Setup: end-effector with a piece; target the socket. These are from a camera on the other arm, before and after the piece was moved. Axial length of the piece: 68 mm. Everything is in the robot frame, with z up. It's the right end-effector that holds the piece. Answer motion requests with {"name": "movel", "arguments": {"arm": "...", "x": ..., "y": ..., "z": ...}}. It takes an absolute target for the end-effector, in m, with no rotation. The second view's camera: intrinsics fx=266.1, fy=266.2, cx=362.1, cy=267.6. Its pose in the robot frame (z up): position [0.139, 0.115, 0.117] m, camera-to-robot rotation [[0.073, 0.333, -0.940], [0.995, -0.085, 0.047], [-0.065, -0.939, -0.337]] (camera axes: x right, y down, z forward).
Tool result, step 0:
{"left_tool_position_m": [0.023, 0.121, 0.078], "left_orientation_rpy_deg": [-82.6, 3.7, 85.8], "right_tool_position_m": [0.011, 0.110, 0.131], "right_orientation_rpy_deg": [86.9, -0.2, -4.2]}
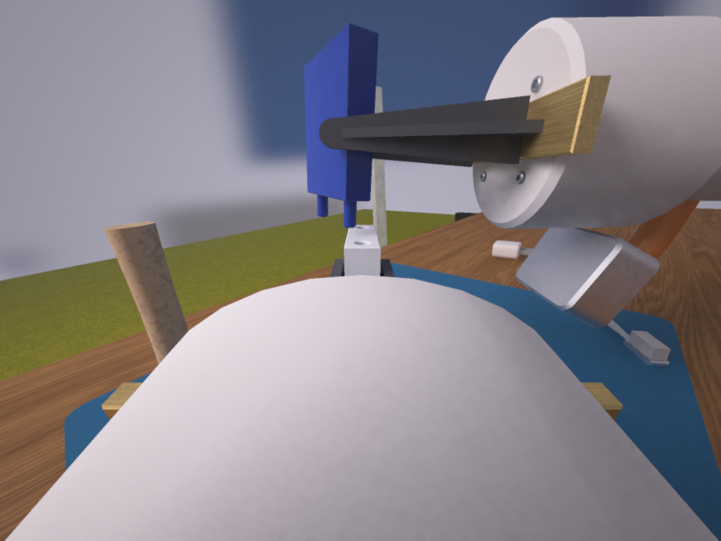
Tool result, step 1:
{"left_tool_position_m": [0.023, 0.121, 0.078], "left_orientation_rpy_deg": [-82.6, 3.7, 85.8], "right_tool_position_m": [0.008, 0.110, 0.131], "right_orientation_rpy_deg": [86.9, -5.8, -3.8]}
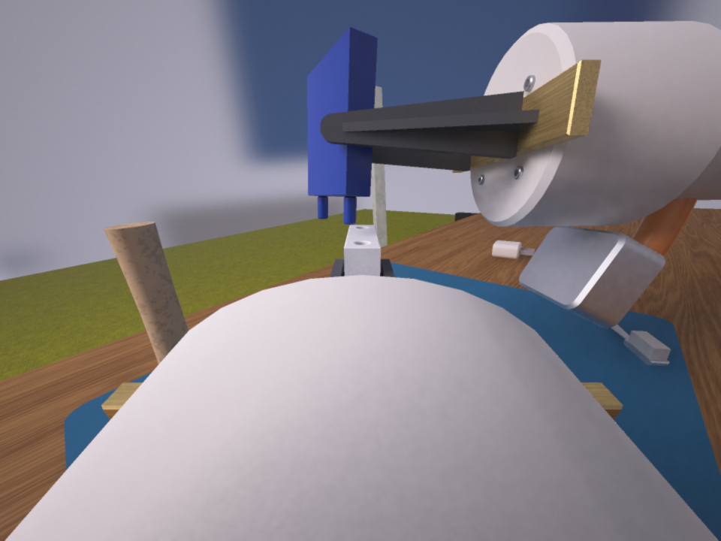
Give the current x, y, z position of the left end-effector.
[0.023, 0.121, 0.078]
